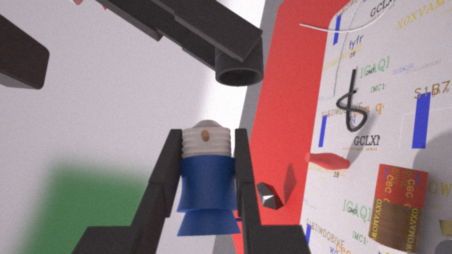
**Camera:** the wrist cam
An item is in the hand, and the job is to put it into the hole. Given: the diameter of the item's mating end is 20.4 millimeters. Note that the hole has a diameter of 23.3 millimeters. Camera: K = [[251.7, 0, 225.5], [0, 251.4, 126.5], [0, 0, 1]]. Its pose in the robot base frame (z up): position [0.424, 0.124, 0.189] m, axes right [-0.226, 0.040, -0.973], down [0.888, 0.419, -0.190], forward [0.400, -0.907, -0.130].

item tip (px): (207, 123)
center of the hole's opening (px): (239, 78)
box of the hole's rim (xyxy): [218, 69, 260, 85]
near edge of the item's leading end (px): (207, 119)
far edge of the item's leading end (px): (208, 127)
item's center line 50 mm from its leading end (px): (209, 222)
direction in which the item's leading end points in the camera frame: [-0.04, -0.93, 0.37]
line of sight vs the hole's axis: 67 degrees

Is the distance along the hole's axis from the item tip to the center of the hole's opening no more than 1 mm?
no
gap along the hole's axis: 26.3 mm
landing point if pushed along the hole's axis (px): (208, 77)

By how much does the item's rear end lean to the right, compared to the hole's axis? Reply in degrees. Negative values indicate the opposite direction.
2

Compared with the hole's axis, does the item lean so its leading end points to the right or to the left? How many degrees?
left, 2 degrees

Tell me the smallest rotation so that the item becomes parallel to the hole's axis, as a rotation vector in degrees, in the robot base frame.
[-1, -1, -10]

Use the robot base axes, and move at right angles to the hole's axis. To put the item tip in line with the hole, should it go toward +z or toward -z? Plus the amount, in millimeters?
-z, 17.2 mm

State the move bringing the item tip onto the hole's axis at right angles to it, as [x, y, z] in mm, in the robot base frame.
[-3.4, -0.4, -17.2]

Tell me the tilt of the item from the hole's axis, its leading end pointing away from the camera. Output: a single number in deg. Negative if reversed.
10

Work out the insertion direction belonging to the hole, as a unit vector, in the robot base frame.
[-0.79, -0.59, 0.17]

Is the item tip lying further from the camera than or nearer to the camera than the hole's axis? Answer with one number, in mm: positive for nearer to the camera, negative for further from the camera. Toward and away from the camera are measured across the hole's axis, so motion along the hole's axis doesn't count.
1.1

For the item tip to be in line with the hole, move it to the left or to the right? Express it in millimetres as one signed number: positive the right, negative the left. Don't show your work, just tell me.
17.5

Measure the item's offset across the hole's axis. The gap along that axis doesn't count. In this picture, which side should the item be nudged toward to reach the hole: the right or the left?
It should be nudged toward the right.
